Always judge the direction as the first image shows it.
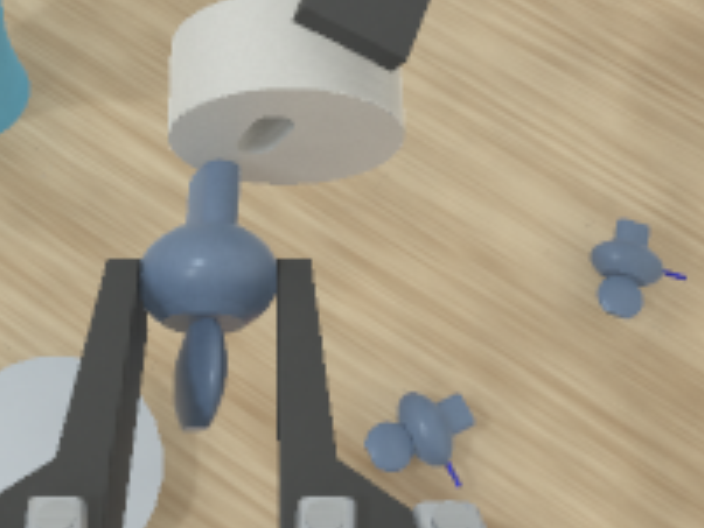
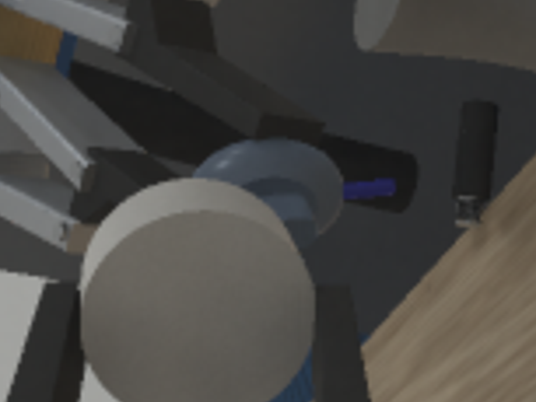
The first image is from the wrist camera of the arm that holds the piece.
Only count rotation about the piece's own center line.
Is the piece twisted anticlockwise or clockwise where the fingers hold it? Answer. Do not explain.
clockwise
